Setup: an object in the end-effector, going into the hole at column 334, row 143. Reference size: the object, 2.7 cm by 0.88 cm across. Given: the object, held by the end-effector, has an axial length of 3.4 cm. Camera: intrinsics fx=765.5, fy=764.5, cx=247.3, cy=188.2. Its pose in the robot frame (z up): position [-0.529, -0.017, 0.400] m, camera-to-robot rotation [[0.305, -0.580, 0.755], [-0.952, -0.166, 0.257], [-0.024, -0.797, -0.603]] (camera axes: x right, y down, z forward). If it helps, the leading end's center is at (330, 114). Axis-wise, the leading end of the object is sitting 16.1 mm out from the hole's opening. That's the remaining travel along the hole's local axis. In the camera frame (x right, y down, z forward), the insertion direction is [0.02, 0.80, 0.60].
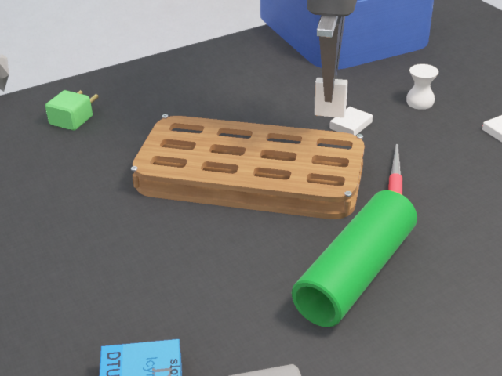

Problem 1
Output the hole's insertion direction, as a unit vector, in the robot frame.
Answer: [0.00, 0.00, -1.00]

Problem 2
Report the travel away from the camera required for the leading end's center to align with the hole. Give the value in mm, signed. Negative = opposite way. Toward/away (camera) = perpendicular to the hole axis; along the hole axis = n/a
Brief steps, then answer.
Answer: Leading end at (330, 114), hole at (334, 143)
Gap along the axis ≈ 16.1 mm
Pushed straight in, it lands at (329, 129)
Its miss has a component of 14.1 px away from the camera
Scale that way ≈ 0.61 px/mm
Offset = 14.1 / 0.61 = 23.1 mm
Final answer: -23.1

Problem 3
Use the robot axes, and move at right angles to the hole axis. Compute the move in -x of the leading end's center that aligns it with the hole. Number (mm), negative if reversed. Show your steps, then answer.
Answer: Move right ≈ 5.3 mm, along [0.19, -0.98, 0.00]
Move away from the camera ≈ -23.1 mm, along [0.98, 0.19, 0.00]
x: 5.3 × 0.19 + -23.1 × 0.98 = -21.6 mm
Final answer: 21.6

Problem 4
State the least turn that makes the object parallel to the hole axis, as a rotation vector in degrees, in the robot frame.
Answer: [0, 0, 0]

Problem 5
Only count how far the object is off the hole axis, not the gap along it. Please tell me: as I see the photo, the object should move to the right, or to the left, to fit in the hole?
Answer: To the right

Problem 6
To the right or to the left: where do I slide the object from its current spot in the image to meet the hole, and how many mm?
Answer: To the right, 5.3 mm

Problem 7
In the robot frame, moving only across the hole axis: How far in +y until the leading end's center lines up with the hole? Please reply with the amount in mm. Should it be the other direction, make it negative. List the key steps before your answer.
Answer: Move right ≈ 5.3 mm, along [0.19, -0.98, 0.00]
Move away from the camera ≈ -23.1 mm, along [0.98, 0.19, 0.00]
y: 5.3 × -0.98 + -23.1 × 0.19 = -9.6 mm
Final answer: -9.6

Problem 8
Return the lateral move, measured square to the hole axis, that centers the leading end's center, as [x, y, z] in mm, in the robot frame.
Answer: [-21.6, -9.7, 0.0]
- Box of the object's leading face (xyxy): [314, 110, 345, 118]
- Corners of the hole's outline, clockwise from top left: (317, 137), (353, 141), (351, 149), (315, 146)
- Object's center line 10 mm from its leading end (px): (330, 104)
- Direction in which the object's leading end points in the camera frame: [0.02, 0.80, 0.60]
